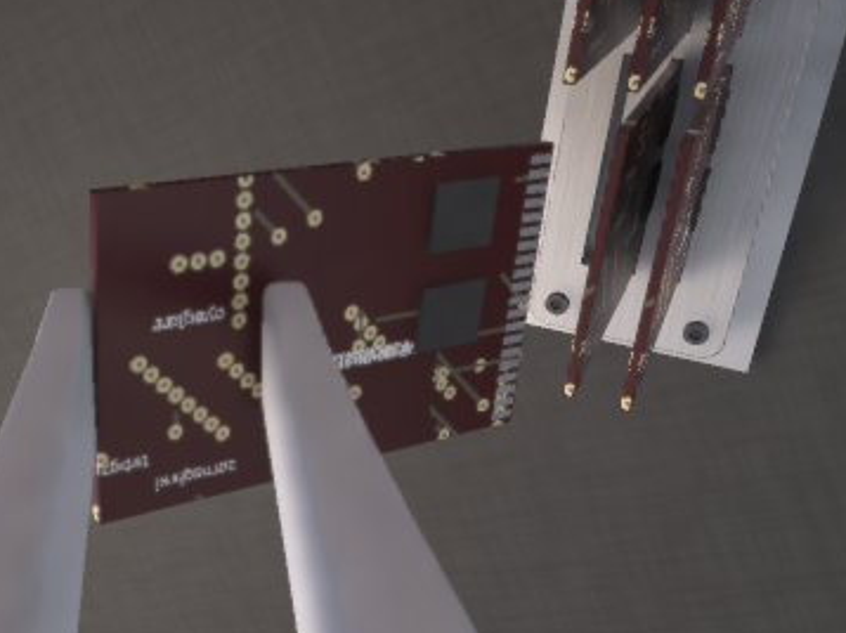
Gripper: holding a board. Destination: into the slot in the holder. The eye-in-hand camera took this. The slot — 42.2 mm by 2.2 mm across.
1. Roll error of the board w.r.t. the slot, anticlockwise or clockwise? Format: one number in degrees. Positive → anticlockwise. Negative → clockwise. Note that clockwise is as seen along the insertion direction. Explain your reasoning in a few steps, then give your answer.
Across its tip, its midline runs from (507, 417) to (551, 143)
Matched to the slot, that would run from (503, 415) to (555, 144)
So it's rolled about 2° anticlockwise
Final answer: 2
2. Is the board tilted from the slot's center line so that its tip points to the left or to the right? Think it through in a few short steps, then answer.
Tip at (528, 287)
50 mm back along its center line: (218, 344)
If it were straight, that would be at (416, 445)
The difference has a component of 234.0 px to the left
At about 8.45 px/mm, that's 234.0 / 8.45 = 27.7 mm
Its back end leans asin(27.7 / 50) = 34° that way, so its tip points to the right
Final answer: Right
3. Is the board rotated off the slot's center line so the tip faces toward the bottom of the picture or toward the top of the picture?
Down
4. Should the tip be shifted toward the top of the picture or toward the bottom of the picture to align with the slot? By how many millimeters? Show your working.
Tip at (528, 287), slot at (606, 164)
Gap along the axis ≈ 70.2 mm
Pushed straight in, it lands at (612, 168)
Its miss has a component of 3.3 px toward the bottom of the picture
Scale that way ≈ 5.12 px/mm
Offset = 3.3 / 5.12 = 0.6 mm
Final answer: 0.6 mm up
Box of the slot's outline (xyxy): [580, 52, 635, 266]
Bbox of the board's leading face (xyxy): [503, 141, 555, 420]
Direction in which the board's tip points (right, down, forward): [0.89, -0.16, 0.42]
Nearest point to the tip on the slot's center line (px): (520, 282)
